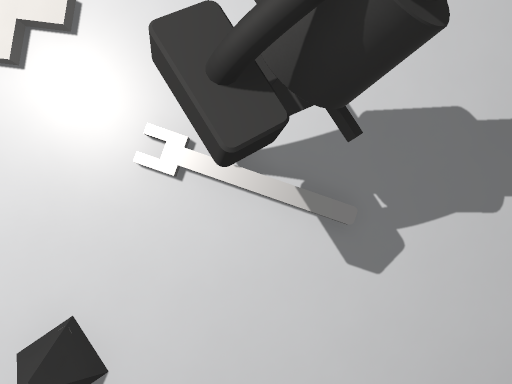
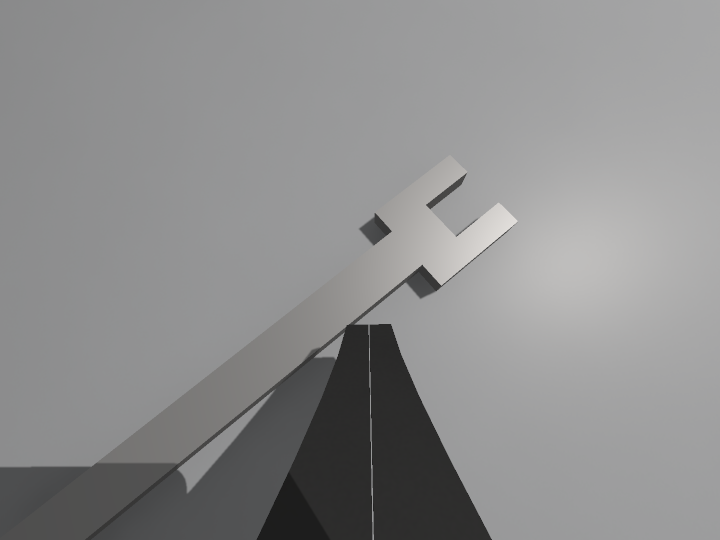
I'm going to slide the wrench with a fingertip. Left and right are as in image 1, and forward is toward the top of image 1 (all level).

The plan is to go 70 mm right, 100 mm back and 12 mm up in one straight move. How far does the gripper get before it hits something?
All the way
